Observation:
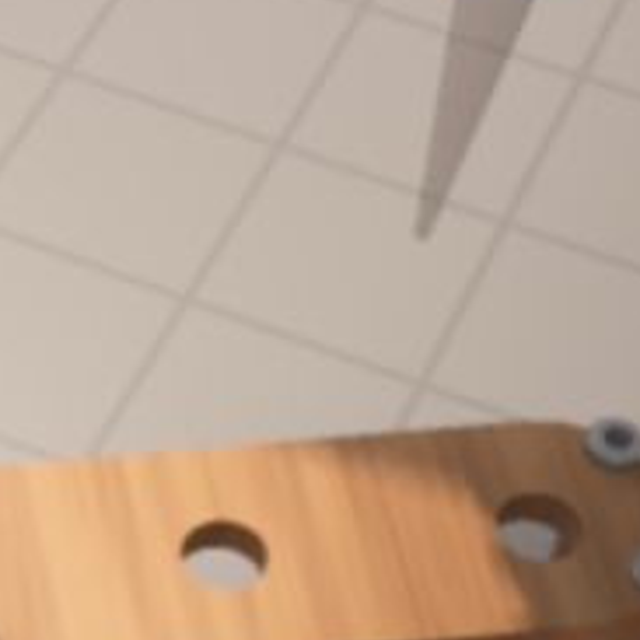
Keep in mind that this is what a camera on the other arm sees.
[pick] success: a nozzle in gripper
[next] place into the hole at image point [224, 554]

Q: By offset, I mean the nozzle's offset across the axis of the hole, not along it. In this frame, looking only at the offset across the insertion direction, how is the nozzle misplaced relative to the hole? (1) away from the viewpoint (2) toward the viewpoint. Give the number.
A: 1

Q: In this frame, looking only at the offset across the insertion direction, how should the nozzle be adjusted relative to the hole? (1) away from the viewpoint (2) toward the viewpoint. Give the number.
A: 2

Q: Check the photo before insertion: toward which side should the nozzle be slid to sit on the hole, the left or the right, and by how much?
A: The left, 13.2 mm

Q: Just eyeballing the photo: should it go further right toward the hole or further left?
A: It should go further left.

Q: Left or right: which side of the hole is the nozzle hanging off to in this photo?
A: right

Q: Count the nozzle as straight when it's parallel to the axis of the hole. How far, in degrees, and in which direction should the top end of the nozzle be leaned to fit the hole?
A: 2° to the left

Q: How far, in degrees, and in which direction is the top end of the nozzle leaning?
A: 2° to the right

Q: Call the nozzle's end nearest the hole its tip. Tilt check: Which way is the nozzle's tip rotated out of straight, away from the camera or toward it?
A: The tip is rotated 3° away from the camera.
